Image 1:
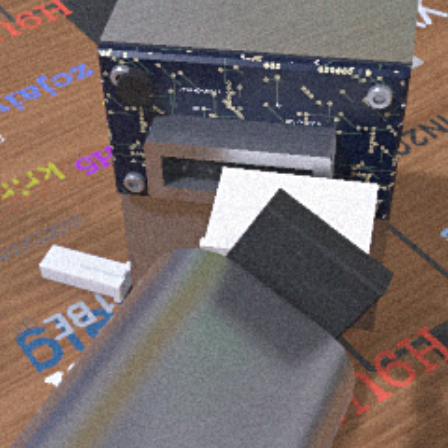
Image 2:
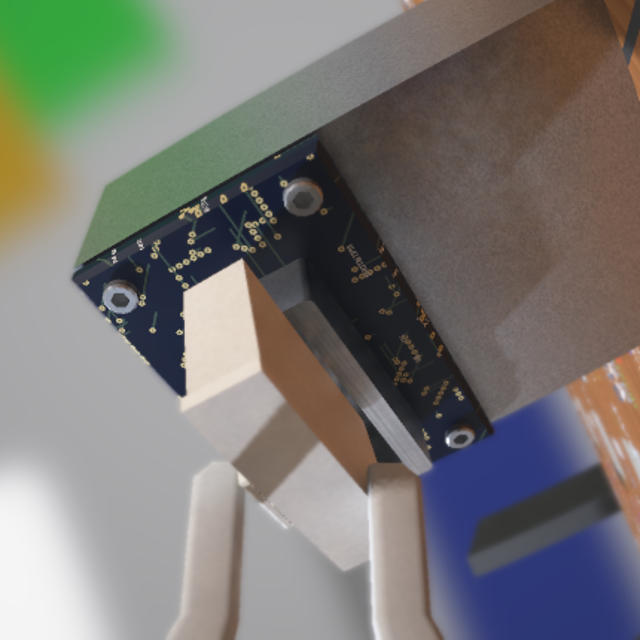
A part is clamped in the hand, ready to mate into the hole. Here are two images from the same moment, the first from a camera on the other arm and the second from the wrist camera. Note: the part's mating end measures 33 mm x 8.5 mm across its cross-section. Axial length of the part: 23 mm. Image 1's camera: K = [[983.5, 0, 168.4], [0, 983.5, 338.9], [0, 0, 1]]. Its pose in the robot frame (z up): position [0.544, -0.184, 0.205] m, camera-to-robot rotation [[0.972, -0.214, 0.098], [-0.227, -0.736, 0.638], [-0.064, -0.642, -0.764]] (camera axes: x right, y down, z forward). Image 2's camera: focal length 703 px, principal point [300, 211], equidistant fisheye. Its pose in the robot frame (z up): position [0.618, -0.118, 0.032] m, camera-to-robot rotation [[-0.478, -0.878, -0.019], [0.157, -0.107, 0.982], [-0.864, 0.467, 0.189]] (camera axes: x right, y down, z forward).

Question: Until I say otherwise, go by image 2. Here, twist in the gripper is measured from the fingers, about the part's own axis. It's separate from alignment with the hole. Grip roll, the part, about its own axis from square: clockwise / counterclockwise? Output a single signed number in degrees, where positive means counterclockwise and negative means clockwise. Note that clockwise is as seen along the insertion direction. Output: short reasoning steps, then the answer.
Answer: Across its leading end, its midline runs from [253, 376] to [308, 347]
Square in the fingers, that would run from [248, 365] to [312, 359]
So it's rolled about 29° counterclockwise
=> 29
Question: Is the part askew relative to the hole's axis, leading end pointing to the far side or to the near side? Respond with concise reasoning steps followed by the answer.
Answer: Leading end at [280, 362]
20 mm back along its center line: [304, 471]
If it were straight, that would be at [288, 477]
The difference has a component of 4.1 px to the near side
At about 5.69 px/mm, that's 4.1 / 5.69 = 0.7 mm
Its rear end leans asin(0.7 / 20) = 2° that way, so its leading end points to the far side
=> Far side
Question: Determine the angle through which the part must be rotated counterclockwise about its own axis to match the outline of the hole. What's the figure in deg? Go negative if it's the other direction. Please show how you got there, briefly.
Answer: Across its leading end, its midline runs from [253, 376] to [308, 347]
Matched to the hole, that would run from [253, 377] to [308, 346]
So it's rolled about 1° clockwise
=> 1
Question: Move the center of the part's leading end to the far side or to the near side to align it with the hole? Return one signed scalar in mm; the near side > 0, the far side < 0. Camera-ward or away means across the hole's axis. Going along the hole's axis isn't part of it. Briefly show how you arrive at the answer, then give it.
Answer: Image 2: leading end at [280, 362], hole at [330, 417]
Image 1: leading end at [299, 188], hole at [236, 178]
Let g be the gap along the axis, d the offset away from image 2's camera, and s the offset to the right in image 2
s ≈ -6.1 mm
In image 2 it looks -8.1 mm out along the axis: 0.72 g + 0.7 d + 0.03 s = -8.1
In image 1 it looks 13.8 mm across the axis (right is positive): -0.97 d - 0.23 s = 13.8
Solving: g = 1.4 mm, d = -12.8 mm
=> -12.8
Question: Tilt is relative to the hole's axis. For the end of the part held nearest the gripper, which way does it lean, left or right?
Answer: right
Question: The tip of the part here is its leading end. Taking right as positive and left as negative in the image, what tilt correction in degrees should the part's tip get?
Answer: 5°
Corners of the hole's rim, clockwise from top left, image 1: [160, 155], [313, 170], [311, 201], [163, 186]
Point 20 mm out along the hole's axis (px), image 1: [219, 241]
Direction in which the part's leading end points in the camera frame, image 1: [0.22, -0.82, 0.54]
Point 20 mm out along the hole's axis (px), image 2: [346, 527]
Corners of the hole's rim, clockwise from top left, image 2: [242, 356], [299, 328], [405, 465], [355, 486]
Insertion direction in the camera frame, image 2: [-0.07, -0.48, 0.88]
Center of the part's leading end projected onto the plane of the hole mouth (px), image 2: [280, 356]
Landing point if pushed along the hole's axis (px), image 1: [300, 184]
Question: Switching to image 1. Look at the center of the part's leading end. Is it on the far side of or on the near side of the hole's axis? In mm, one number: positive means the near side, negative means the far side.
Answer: 2.4
